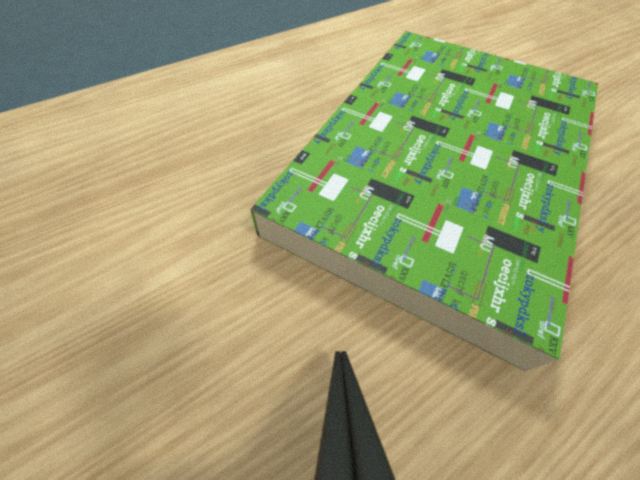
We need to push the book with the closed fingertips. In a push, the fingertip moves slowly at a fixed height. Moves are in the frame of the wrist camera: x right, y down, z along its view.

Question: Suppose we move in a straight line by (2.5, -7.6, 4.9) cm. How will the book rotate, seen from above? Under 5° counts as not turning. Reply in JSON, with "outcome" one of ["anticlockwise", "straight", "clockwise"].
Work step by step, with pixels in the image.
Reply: The push goes from (339, 366) to (380, 193).
In the image, it goes mostly up.
The center of mass is at (447, 150).
The push's line passes left of the center of mass.
Pushing up, left of the center of mass, turns it clockwise.
Answer: {"outcome": "clockwise"}

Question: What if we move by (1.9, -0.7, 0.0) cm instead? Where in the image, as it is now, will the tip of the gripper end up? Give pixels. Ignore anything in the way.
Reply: (386, 348)
